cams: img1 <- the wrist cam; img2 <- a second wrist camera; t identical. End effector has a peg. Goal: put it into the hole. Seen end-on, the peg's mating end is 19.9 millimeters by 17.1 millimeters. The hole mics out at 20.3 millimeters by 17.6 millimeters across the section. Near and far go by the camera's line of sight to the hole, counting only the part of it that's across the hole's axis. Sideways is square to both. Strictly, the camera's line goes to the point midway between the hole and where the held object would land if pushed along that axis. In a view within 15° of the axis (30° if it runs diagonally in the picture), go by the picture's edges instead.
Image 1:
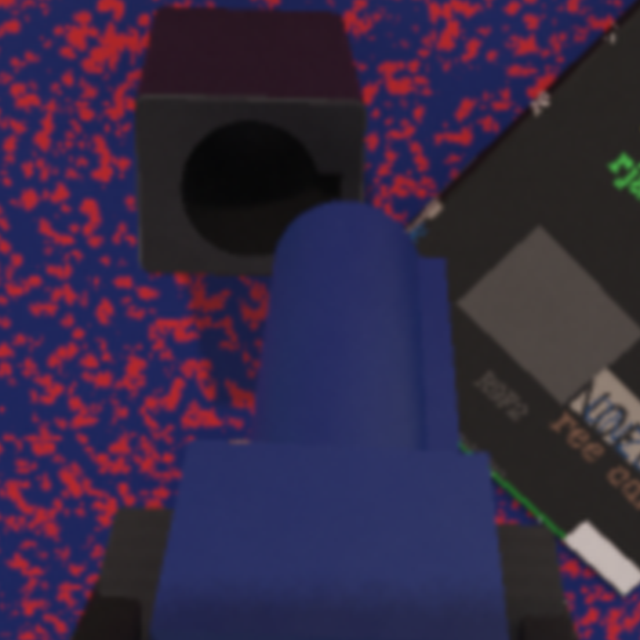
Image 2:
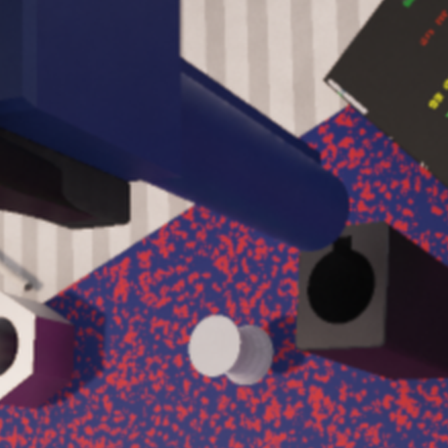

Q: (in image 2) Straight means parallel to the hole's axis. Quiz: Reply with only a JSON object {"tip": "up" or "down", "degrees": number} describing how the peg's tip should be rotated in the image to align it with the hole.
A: {"tip": "down", "degrees": 2}
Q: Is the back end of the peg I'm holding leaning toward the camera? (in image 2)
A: Yes.
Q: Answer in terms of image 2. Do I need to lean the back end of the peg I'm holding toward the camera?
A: No.
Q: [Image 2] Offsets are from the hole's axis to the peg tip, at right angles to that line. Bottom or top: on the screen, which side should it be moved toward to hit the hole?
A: bottom
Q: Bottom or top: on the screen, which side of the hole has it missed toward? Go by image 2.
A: top
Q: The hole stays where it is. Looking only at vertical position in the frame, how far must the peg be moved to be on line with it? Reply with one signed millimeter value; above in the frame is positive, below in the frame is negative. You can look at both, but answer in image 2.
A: -11.3 mm
